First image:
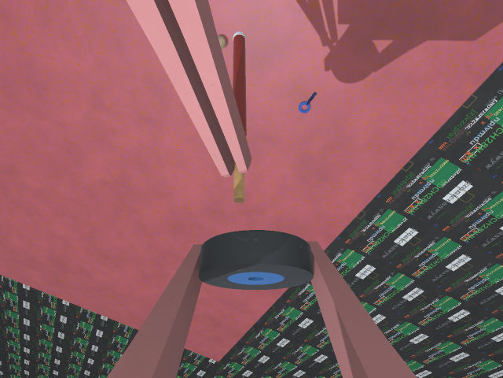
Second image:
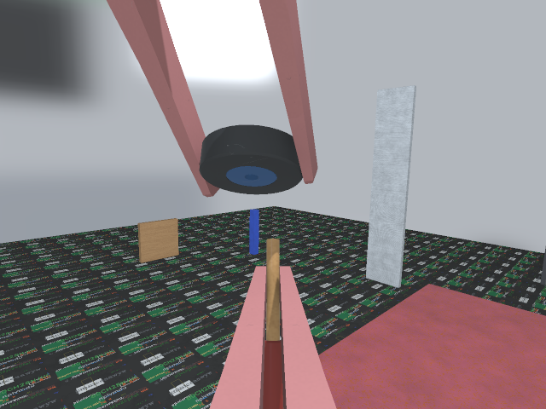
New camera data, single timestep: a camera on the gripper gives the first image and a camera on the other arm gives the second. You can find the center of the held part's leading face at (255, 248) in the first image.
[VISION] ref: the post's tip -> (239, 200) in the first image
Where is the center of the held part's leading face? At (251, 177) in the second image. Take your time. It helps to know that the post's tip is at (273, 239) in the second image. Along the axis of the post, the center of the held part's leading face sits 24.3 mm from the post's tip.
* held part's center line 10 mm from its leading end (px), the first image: (255, 275)
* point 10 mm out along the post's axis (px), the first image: (239, 221)
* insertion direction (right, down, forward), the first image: [-0.02, -0.86, 0.50]
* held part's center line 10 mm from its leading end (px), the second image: (252, 154)
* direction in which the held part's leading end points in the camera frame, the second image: [-0.03, 0.95, -0.32]
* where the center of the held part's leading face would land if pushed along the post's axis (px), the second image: (250, 237)
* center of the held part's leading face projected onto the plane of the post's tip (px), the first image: (254, 192)

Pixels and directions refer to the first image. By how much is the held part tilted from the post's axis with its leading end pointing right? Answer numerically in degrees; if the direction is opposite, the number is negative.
1

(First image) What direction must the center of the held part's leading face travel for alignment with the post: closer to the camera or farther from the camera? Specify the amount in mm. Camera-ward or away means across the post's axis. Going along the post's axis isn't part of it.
6.8 mm farther

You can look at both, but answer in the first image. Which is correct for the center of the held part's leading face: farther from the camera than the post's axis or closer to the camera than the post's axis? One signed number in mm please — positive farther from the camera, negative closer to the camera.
-6.8

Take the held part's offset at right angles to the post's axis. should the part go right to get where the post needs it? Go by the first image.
no

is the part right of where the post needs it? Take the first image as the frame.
yes

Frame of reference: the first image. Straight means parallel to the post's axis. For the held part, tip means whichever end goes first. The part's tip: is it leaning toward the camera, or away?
toward

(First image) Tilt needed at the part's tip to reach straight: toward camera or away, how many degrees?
Away, 2°

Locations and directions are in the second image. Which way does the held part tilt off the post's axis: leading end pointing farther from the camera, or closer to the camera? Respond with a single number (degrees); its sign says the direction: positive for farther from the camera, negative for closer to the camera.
-1

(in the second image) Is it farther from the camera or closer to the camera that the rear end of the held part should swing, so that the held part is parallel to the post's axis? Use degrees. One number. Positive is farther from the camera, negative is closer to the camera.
-1

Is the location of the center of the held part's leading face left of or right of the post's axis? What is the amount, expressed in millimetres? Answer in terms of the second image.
8.6 mm left
